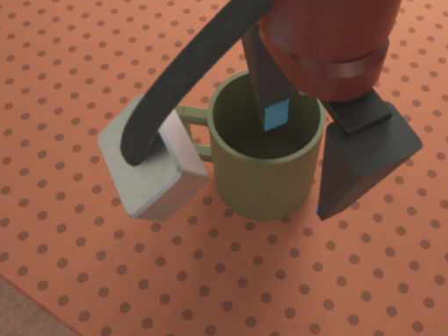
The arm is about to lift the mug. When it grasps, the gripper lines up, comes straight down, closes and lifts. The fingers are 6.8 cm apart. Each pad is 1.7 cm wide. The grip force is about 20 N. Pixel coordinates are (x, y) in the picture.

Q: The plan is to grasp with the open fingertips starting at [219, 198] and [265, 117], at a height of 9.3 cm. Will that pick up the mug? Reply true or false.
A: false
